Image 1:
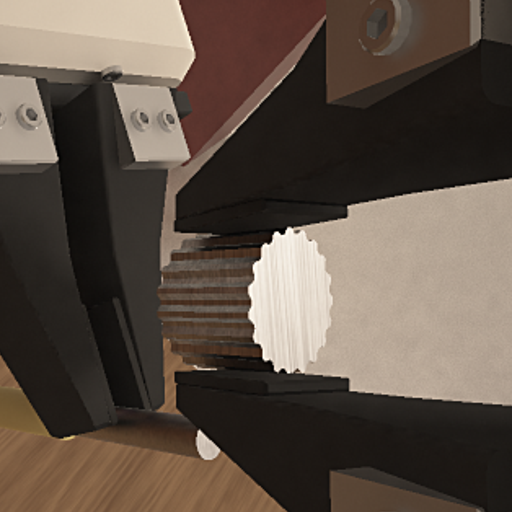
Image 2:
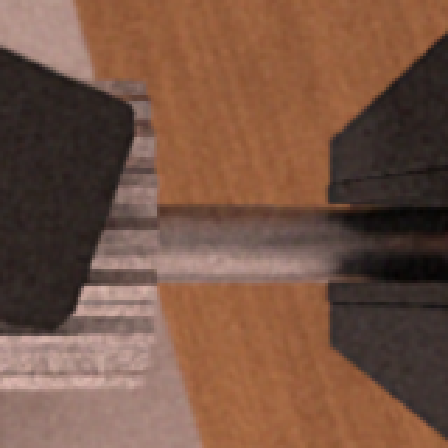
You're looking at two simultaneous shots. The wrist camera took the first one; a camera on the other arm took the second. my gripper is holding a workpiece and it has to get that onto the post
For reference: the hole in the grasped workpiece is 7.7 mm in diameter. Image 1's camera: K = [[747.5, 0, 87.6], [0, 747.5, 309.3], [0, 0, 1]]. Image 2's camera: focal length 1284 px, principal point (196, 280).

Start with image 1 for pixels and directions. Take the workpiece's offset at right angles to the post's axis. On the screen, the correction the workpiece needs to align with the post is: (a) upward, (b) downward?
(b) downward

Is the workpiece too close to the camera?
Yes.
